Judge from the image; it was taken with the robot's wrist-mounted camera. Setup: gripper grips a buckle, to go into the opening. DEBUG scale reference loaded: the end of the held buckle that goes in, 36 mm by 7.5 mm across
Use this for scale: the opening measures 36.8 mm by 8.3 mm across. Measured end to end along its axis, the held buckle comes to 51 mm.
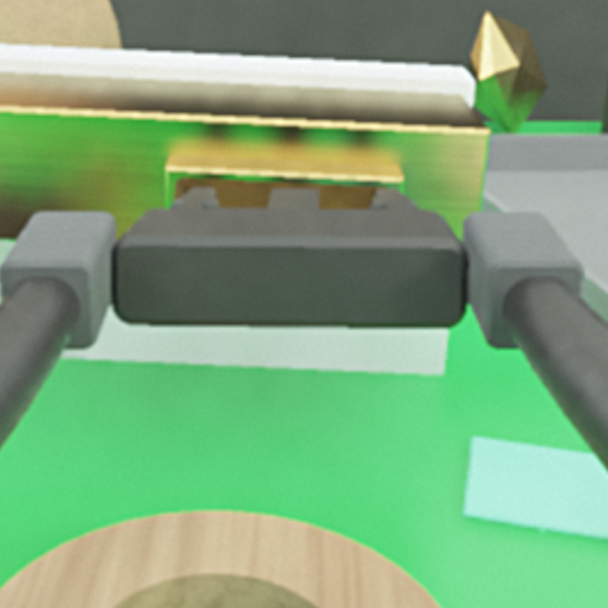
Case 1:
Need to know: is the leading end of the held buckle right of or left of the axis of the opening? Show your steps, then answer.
Leading end at [295, 211], opening at [283, 205]
Gap along the axis ≈ 13.4 mm
Pushed straight in, it lands at [293, 187]
Its miss has a component of 11.4 px right
Scale that way ≈ 5.94 px/mm
Offset = 11.4 / 5.94 = 1.9 mm
So: right
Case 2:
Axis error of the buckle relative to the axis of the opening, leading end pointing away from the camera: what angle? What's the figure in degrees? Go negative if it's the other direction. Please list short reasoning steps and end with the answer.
If it were straight, the buckle would be seen about 18° from end-on
It's seen about 9° from end-on
Its back end leans 18 - 9 = 9° towards the camera, so its leading end points away from the camera
So: 9
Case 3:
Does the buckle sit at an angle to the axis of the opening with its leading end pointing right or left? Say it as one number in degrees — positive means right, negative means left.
2
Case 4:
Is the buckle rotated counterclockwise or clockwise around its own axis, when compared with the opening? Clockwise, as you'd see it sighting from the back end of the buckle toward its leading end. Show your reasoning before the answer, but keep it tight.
Across its leading end, its midline runs from [192, 210] to [399, 212]
Matched to the opening, that would run from [192, 205] to [399, 217]
So it's rolled about 3° counterclockwise
So: counterclockwise
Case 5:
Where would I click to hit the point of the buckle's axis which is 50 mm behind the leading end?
[288, 282]
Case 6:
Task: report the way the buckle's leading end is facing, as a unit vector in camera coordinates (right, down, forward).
[0.03, -0.17, 0.99]
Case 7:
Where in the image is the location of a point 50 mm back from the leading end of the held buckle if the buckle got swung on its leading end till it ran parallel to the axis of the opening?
[303, 346]
